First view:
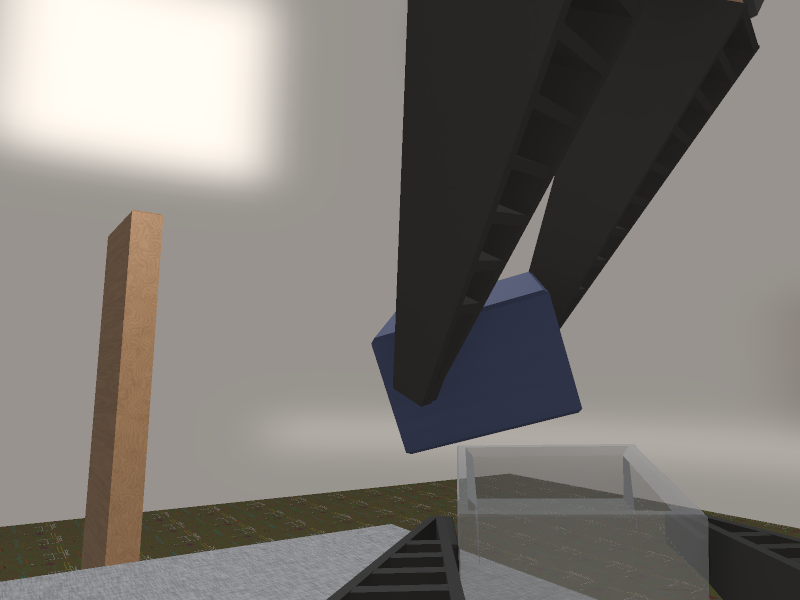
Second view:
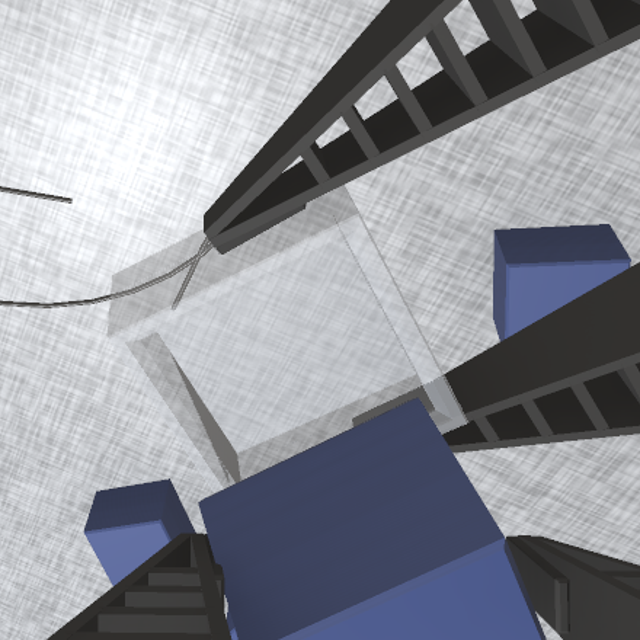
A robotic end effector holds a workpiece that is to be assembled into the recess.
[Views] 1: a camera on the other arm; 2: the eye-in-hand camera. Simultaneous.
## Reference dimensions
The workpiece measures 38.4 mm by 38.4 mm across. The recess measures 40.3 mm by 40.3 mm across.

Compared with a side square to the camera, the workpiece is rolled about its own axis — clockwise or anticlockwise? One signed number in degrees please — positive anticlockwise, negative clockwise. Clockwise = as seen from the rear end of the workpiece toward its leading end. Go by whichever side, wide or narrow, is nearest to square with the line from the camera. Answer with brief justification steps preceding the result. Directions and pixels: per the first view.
Across its leading end, its midline runs from (419, 424) to (565, 387)
Square to the camera, that would run from (419, 426) to (564, 385)
So it's rolled about 4° clockwise
So: -4
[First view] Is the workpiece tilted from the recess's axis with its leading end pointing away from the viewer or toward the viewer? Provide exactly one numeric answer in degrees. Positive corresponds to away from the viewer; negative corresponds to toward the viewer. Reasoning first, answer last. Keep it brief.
Leading end at (491, 406)
10 mm back along its center line: (479, 367)
If it were straight, that would be at (489, 365)
The difference has a component of 0.8 px toward the viewer
At about 0.71 px/mm, that's 0.8 / 0.71 = 1.1 mm
Its rear end leans asin(1.1 / 10) = 6° that way, so its leading end points away from the viewer
So: 6
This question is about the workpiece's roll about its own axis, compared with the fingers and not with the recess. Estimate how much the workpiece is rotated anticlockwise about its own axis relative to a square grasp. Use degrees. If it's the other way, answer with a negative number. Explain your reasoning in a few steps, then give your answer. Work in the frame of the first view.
Across its leading end, its midline runs from (419, 424) to (565, 387)
Square in the fingers, that would run from (429, 412) to (562, 399)
So it's rolled about 26° anticlockwise
So: 26
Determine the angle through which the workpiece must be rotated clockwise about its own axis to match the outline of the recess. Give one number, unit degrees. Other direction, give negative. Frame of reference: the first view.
-3
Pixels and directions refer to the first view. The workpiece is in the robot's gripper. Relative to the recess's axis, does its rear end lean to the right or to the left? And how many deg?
14 degrees left
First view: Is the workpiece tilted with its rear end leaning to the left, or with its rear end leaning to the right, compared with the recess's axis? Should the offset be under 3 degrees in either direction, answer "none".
left
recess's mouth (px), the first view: (559, 473)
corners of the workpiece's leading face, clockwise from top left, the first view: (425, 401), (555, 367), (578, 412), (411, 454)
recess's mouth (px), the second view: (291, 381)
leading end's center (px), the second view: (341, 507)
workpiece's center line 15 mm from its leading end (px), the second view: (377, 587)
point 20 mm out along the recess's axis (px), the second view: (310, 454)
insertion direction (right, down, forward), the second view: [0.02, -0.40, 0.92]
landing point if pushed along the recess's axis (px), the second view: (323, 445)
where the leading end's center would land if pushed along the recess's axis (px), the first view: (493, 472)
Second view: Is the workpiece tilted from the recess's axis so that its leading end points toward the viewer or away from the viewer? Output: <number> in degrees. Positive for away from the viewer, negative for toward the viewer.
-13
